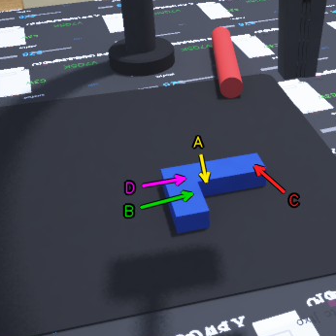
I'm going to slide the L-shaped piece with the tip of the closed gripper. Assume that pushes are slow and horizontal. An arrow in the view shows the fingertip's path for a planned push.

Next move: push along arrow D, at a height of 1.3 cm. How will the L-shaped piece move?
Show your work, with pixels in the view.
The push goes from [143, 185] to [184, 178].
In the view, it goes mostly right.
The center of mass is at [206, 185].
The push's line passes above the center of mass.
Pushing right, above the center of mass, turns it clockwise.
Answer: It slides, and turns clockwise by about 10° (seen from above).
